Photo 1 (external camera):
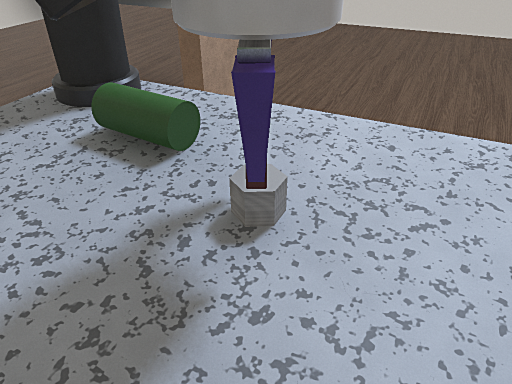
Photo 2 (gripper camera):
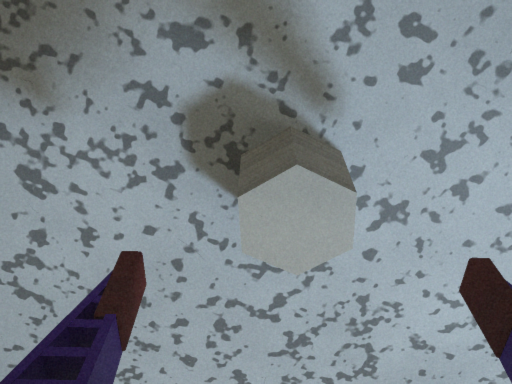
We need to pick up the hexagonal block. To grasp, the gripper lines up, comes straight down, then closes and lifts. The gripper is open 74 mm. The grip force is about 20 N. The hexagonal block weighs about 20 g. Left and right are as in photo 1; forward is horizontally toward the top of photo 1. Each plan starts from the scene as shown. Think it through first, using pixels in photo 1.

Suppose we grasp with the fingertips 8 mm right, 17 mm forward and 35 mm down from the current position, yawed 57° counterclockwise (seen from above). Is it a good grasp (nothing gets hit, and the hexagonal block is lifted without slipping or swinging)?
Open fingertips: (227, 167) and (320, 201)
Their height above the table: 11 mm
Way in: clear.
The fingers overlap it by 16 mm from their tips.
They meet a corner or a slope.
That's too steep for friction to hold.
Answer: No

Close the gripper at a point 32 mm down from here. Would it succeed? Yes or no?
Open fingertips: (257, 232) and (260, 163)
Their height above the table: 14 mm
Way in: clear.
The fingers overlap it by 13 mm from their tips.
Width at the pads: 31 mm
Once gripped, the pads press on it head-on.
Weight: about 20 g
Center of mass: (258, 194), 1 mm horizontally from the middle of where it's gripped
The pads can hold that.
Answer: Yes

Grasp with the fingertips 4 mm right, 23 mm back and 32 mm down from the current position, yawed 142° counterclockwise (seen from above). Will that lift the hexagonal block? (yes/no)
Open fingertips: (222, 250) and (301, 188)
Their height above the table: 13 mm
Way in: clear.
The fingers overlap it by 13 mm from their tips.
They only catch its edge, so the first finger pushes it aside.
Answer: no

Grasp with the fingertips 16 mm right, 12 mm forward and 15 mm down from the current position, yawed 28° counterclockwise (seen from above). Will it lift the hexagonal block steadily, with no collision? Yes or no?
Open fingertips: (257, 137) and (315, 191)
Their height above the table: 30 mm
Way in: clear.
Between the pads: nothing. They close 4 mm short of it.
Answer: No

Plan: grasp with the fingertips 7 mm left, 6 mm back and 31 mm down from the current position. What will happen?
Open fingertips: (244, 238) and (250, 167)
Their height above the table: 14 mm
Way in: clear.
The fingers overlap it by 12 mm from their tips.
Width at the pads: 31 mm
Once gripped, the pads press on it head-on.
Weight: about 20 g
Center of mass: (258, 194), 7 mm horizontally from the middle of where it's gripped
The pads can hold that.
Answer: It's held firmly, and lifts cleanly.

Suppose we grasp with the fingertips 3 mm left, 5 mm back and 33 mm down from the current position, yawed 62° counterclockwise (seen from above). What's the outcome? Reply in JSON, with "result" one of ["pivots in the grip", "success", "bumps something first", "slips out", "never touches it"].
Open fingertips: (205, 183) and (308, 217)
Their height above the table: 13 mm
Way in: clear.
The fingers overlap it by 13 mm from their tips.
Width at the pads: 30 mm
Once gripped, the pads press on it head-on.
Weight: about 20 g
Center of mass: (258, 194), 6 mm horizontally from the middle of where it's gripped
The pads can hold that.
Answer: {"result": "success"}
